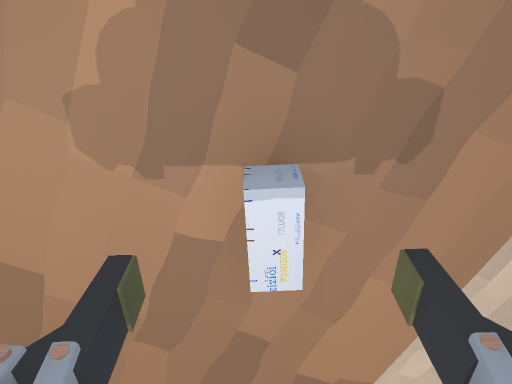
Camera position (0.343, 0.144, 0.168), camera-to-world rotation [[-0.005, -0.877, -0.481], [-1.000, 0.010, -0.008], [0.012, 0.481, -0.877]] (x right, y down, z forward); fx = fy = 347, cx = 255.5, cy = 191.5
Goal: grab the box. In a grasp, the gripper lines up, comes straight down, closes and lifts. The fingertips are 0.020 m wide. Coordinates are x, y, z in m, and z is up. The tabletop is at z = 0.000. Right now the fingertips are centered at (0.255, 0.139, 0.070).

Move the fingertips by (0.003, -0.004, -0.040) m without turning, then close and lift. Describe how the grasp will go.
The fingers miss it, and close on air.

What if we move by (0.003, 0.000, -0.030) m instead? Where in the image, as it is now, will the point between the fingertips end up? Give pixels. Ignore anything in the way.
(265, 222)

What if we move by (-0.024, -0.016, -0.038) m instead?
(296, 257)

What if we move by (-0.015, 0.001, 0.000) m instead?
(266, 303)

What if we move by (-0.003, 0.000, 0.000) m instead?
(268, 279)

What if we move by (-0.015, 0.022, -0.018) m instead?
(214, 270)

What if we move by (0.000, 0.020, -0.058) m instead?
(224, 196)

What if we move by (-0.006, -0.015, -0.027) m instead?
(298, 240)
